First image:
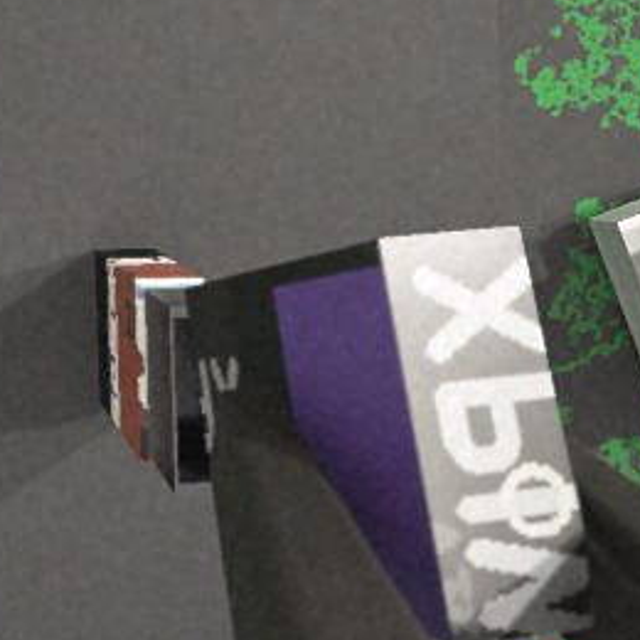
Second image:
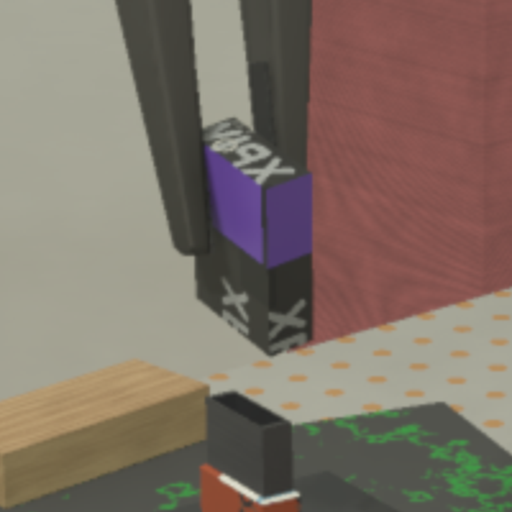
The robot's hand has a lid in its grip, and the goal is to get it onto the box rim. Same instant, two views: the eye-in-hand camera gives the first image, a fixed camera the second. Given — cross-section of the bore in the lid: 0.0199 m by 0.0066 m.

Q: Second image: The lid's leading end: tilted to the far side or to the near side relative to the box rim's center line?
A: far side
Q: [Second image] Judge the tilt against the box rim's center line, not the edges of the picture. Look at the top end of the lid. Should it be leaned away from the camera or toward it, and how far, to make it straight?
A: Away from the camera, 15 degrees
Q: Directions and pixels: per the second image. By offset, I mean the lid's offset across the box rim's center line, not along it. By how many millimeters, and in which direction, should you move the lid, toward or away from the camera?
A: 2.8 mm away from the camera
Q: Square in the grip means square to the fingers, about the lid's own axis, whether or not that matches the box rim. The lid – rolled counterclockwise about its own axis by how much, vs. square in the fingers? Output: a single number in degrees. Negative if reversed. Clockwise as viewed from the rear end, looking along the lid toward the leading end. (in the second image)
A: +8
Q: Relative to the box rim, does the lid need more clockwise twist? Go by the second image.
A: Yes.
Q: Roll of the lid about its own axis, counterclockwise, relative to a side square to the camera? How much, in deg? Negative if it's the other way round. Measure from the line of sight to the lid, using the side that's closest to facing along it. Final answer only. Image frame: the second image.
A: +33
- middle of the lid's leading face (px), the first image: (251, 413)
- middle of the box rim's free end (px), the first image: (201, 400)
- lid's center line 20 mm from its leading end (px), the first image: (373, 420)
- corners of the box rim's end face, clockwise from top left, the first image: (169, 306), (227, 304), (232, 493), (175, 495)
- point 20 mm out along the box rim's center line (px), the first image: (261, 460)
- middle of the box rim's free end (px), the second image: (248, 409)
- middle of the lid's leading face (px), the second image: (254, 320)
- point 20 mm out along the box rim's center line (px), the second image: (245, 297)
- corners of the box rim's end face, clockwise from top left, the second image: (205, 396), (234, 389), (291, 422), (262, 428)
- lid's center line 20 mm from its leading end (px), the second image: (251, 218)
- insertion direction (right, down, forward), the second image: [0.01, 0.93, 0.37]
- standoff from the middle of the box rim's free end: 16.9 mm
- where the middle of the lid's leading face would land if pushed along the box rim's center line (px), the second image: (256, 414)
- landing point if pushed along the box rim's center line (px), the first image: (201, 369)
